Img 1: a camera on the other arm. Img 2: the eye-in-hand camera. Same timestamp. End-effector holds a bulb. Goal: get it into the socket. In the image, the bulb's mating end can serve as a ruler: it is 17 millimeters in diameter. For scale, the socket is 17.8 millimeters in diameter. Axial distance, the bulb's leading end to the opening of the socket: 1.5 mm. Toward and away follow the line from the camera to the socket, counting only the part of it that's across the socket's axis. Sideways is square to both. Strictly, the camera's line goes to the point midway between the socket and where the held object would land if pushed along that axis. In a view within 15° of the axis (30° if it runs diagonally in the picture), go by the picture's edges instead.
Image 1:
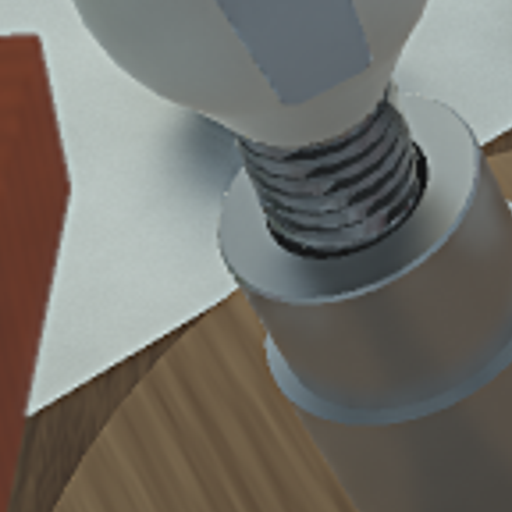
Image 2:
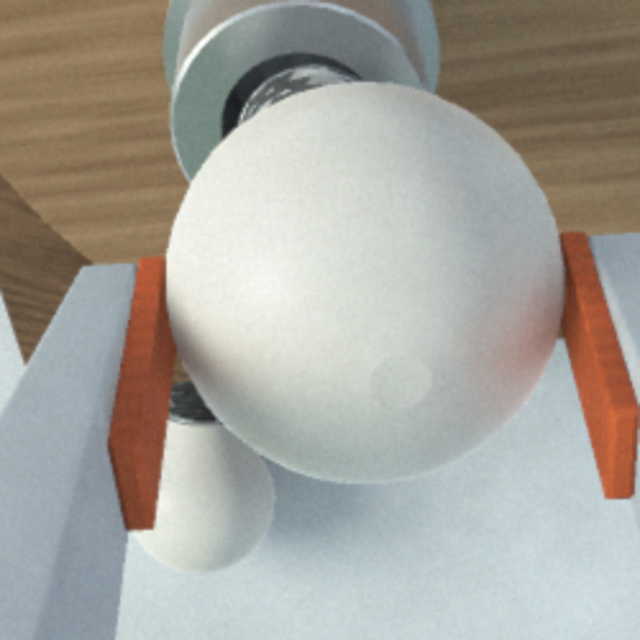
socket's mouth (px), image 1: x=346, y=192
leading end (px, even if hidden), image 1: x=342, y=189
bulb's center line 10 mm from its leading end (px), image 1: x=320, y=126
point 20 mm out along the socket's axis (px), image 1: x=271, y=56
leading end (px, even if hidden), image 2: x=311, y=137
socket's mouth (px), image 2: x=302, y=130
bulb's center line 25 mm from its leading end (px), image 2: x=345, y=229
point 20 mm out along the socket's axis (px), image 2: x=302, y=222
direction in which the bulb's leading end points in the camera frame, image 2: [-0.19, -0.54, 0.82]
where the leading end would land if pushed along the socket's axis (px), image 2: x=311, y=131
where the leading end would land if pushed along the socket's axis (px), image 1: x=347, y=199
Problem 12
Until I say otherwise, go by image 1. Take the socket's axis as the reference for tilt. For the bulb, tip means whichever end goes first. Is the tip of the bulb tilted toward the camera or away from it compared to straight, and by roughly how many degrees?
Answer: Away from the camera, 8°
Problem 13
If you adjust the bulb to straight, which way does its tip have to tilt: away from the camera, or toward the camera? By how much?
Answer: Toward the camera, 8 degrees
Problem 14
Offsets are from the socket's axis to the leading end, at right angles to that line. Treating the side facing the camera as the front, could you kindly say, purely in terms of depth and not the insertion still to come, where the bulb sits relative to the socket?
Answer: In front of it
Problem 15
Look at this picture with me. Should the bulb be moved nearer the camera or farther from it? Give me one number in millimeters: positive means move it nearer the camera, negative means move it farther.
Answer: -1.0 mm
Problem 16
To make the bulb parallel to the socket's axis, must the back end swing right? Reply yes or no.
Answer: no
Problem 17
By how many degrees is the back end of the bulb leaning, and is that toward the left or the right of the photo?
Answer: 6°, toward the right.
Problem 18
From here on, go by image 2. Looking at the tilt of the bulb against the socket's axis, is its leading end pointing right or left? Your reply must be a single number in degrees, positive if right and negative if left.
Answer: -7
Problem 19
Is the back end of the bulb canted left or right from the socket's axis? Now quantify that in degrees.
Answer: right, 7°
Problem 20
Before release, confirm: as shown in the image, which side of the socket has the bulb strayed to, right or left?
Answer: Right
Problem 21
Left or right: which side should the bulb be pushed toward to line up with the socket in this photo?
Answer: left
